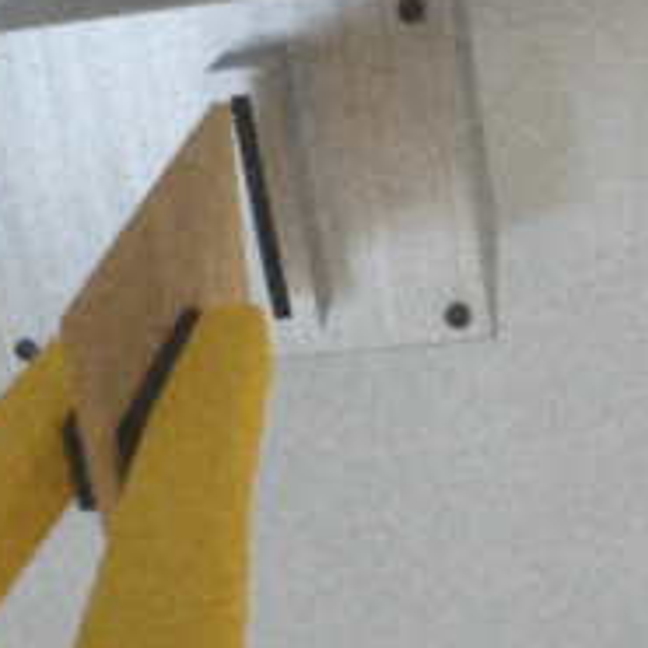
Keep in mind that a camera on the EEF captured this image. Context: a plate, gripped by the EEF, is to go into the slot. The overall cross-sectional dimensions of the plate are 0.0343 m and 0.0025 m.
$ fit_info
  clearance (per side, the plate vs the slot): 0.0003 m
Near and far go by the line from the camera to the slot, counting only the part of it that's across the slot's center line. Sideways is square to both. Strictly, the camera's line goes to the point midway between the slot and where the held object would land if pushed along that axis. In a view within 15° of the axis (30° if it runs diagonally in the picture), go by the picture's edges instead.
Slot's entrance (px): [261, 210]
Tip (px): [233, 222]
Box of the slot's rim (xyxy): [228, 93, 293, 320]
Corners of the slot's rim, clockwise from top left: [228, 96], [249, 93], [293, 318], [273, 320]
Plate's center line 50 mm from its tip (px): [148, 404]
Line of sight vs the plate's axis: 24°
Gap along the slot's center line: 9.2 mm
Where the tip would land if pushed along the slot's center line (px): [247, 199]
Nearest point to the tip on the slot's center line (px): [248, 234]
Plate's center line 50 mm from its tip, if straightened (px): [129, 402]
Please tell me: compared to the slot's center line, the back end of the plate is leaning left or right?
Right
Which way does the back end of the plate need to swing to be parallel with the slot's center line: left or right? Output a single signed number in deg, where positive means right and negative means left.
-2
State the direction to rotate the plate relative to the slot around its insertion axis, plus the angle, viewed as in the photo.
counterclockwise, 6°
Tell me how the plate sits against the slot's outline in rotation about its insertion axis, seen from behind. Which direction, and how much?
Clockwise, 6 degrees
